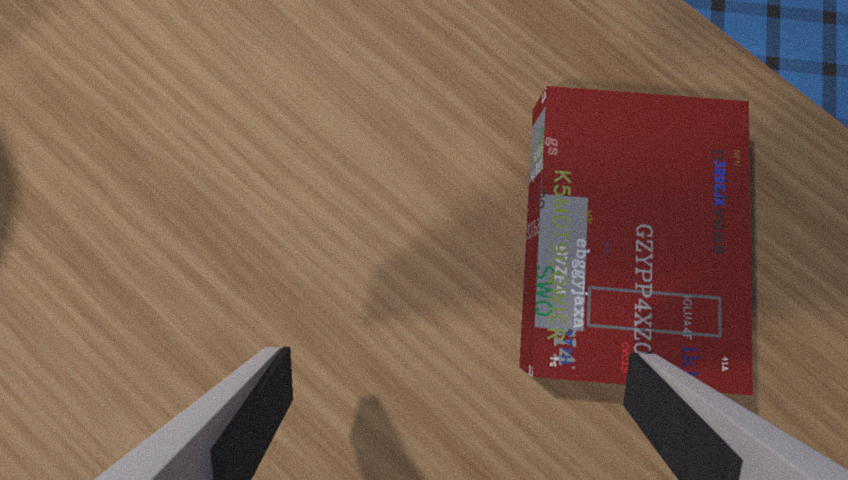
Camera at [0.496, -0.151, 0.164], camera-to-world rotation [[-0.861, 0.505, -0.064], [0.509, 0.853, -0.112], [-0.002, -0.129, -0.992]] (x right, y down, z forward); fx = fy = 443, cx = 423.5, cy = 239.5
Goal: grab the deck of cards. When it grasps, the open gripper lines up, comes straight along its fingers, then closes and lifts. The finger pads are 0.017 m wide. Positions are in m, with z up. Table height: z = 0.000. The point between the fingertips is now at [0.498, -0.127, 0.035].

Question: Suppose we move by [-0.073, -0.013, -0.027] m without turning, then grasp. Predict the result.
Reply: It's held firmly, and lifts cleanly.

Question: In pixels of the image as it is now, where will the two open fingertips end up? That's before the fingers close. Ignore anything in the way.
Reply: [476, 219] and [741, 224]

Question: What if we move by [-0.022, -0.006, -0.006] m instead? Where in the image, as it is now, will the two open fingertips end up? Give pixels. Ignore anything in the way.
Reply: [352, 312] and [664, 318]

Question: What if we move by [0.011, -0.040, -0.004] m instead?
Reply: [199, 271] and [512, 277]
